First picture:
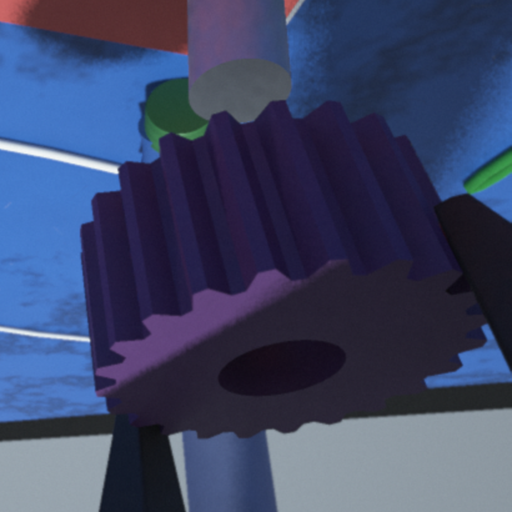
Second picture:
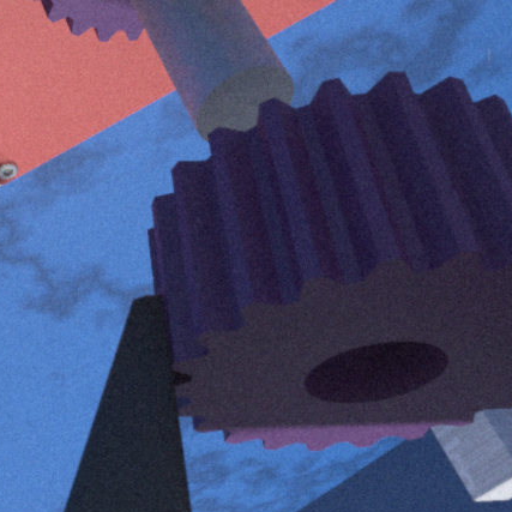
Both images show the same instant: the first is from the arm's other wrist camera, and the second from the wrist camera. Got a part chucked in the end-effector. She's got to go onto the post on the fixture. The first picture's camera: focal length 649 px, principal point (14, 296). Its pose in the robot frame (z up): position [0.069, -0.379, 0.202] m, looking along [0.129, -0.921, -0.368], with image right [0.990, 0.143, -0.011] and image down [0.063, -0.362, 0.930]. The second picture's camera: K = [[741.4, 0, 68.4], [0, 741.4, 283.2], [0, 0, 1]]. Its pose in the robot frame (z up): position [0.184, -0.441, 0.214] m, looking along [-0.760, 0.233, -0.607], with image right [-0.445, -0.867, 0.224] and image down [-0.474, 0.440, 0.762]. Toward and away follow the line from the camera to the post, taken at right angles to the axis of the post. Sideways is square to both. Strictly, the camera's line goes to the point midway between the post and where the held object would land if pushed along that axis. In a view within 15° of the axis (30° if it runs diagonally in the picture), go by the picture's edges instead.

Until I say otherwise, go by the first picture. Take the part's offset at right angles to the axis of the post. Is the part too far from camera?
Yes

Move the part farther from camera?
No

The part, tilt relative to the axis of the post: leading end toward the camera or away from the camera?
Away

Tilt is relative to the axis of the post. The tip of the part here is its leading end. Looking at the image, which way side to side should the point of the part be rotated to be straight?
Right

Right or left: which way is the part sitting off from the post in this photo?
left

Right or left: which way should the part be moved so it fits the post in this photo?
right

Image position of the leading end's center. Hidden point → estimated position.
(240, 228)

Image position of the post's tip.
(238, 93)

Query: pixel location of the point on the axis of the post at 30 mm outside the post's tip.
(248, 289)

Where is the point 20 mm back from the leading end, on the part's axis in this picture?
(278, 363)

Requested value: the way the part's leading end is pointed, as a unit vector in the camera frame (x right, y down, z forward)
[-0.03, -0.83, 0.55]

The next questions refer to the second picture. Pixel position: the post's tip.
(245, 108)

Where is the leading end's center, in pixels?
(328, 214)

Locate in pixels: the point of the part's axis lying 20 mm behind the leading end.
(372, 367)

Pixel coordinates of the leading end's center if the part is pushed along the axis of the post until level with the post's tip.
(259, 98)

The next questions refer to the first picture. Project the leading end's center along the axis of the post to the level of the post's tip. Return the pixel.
(234, 103)
